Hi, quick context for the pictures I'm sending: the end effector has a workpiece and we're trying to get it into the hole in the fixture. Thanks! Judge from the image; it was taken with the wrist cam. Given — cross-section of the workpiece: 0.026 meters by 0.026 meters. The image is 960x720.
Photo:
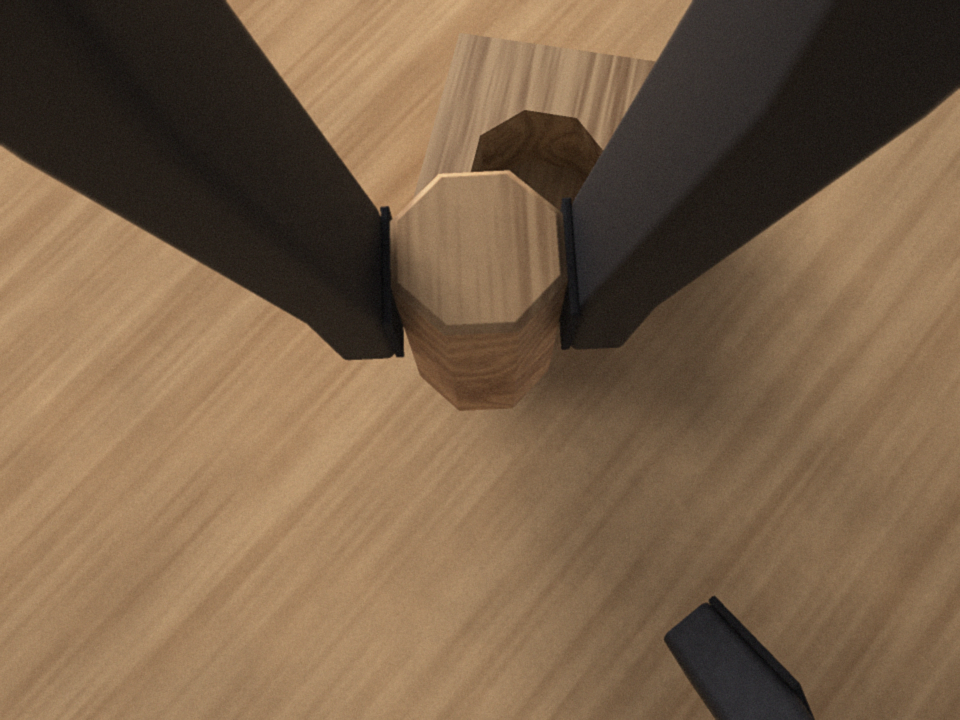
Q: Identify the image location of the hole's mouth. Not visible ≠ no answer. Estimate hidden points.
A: (537, 168)
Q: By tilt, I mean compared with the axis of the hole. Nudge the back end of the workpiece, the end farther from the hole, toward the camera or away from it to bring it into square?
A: Away from it
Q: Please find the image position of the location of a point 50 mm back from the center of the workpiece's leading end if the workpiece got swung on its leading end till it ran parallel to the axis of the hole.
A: (464, 237)
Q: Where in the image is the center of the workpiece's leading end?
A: (483, 349)
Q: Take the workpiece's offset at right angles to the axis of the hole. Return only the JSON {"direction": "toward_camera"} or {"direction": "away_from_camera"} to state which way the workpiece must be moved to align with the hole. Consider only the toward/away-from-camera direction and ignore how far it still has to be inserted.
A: {"direction": "away_from_camera"}
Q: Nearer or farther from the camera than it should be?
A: nearer
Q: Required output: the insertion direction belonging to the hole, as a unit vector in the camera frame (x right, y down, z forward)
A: [0.06, 0.32, 0.94]
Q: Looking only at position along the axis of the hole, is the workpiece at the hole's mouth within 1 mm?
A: yes
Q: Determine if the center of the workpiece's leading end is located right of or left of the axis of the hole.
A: left
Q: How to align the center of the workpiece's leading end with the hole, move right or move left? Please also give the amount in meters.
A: right, 0.0137 m
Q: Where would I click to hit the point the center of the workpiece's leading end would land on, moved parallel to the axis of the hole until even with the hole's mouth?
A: (483, 350)
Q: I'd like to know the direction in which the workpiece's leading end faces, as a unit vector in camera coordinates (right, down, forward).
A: [0.02, 0.28, 0.96]
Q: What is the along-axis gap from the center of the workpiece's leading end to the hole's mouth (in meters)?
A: 0.0009 m
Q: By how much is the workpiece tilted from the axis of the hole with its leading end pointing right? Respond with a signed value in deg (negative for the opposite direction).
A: -2
